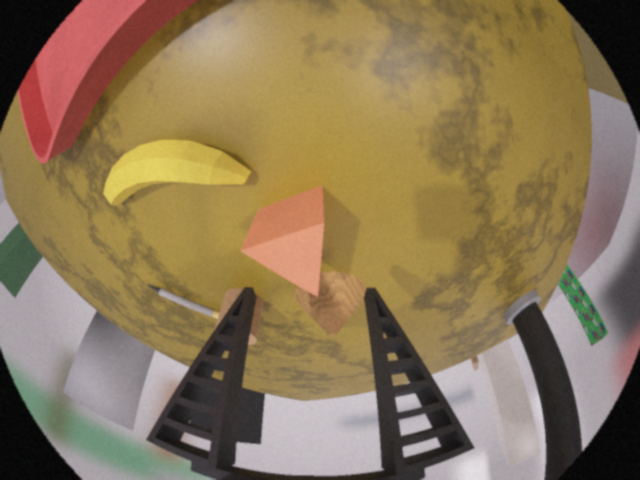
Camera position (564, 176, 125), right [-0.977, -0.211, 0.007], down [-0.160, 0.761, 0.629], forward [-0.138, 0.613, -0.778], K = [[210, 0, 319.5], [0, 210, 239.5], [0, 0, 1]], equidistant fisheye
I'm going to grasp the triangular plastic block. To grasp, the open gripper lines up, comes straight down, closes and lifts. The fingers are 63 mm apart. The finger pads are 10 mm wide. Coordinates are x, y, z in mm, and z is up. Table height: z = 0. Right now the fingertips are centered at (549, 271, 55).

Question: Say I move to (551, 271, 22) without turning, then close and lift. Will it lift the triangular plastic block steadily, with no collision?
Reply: Yes.
